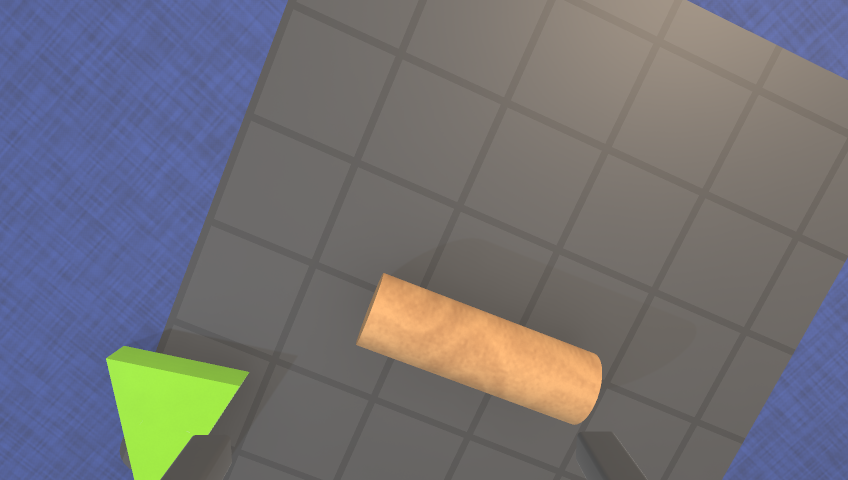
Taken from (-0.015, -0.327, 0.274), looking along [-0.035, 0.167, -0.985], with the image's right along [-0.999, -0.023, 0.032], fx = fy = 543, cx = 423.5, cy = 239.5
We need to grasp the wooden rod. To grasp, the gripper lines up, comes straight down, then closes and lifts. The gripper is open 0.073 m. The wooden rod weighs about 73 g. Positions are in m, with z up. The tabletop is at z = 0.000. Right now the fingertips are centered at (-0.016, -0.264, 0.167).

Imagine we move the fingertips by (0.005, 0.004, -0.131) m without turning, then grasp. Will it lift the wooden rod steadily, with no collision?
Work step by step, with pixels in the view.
Open fingertips: (314, 297) and (476, 296)
Their height above the table: 0.036 m
Way in: clear.
Between the pads: nothing. They close 0.001 m short of it.
Answer: No.

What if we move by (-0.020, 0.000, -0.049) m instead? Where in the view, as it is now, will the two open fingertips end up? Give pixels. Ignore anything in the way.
(352, 360) and (593, 359)

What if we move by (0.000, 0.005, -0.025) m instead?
(263, 414) and (544, 412)
